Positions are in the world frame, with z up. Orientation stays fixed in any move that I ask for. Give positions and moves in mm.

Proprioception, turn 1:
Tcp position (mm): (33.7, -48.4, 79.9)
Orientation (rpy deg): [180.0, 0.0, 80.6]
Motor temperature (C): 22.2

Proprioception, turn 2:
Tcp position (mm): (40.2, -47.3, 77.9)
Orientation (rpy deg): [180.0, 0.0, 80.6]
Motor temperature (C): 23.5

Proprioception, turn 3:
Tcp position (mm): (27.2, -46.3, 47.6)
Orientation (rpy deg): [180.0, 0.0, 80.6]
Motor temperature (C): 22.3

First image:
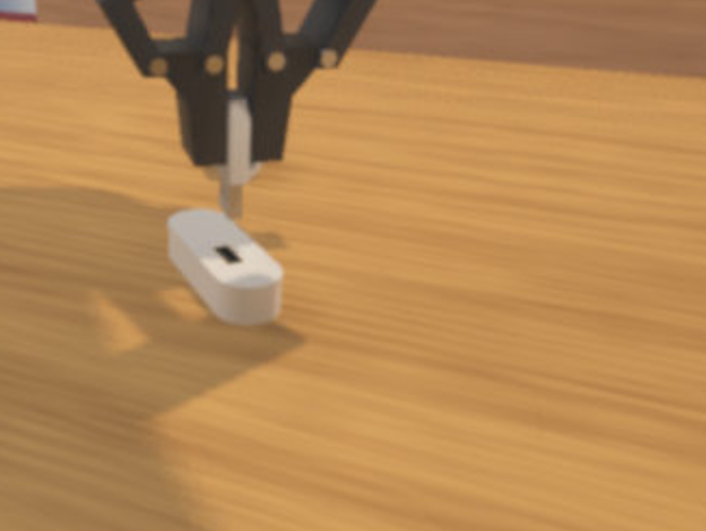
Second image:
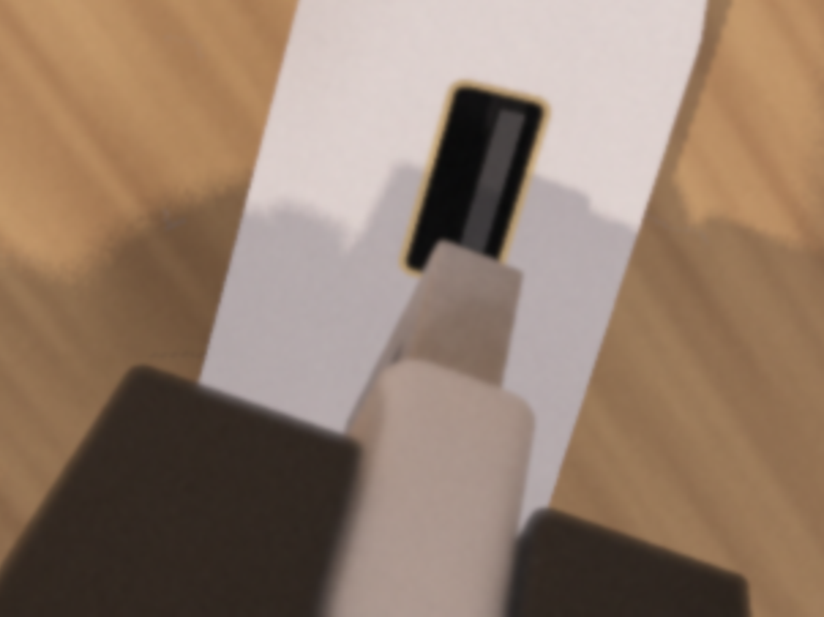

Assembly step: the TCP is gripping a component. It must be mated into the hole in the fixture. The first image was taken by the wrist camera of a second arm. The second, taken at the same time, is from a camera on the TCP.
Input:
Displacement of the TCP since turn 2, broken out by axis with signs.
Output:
(-13.0, 1.0, -30.3)
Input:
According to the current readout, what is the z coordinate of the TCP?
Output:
47.6
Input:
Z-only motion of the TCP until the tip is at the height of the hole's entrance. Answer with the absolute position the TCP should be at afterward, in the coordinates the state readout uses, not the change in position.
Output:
(27.2, -46.3, 32.2)
